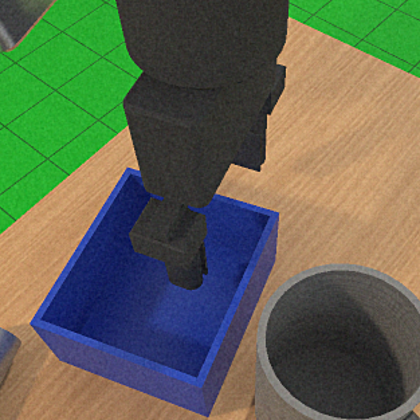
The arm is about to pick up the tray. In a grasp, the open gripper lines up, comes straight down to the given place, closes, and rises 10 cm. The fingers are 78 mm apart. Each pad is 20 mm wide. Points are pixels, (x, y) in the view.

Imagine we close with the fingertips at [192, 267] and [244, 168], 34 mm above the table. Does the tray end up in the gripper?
Yes
